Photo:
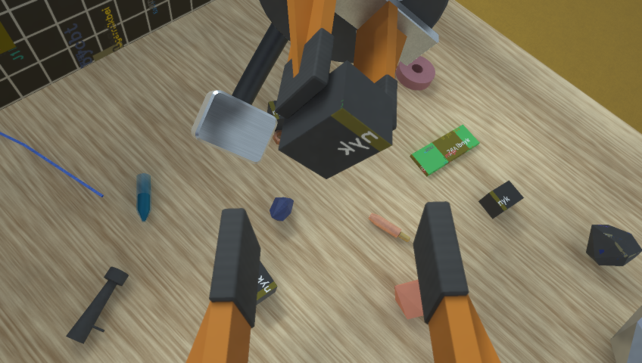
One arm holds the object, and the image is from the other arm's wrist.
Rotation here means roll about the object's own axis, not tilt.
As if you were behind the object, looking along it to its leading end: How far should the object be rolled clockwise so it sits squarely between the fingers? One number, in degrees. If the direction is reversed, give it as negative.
5
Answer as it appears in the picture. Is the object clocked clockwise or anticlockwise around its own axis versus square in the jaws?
Clockwise
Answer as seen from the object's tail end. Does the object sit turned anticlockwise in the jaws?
Yes
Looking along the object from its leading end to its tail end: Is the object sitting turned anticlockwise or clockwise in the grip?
Clockwise
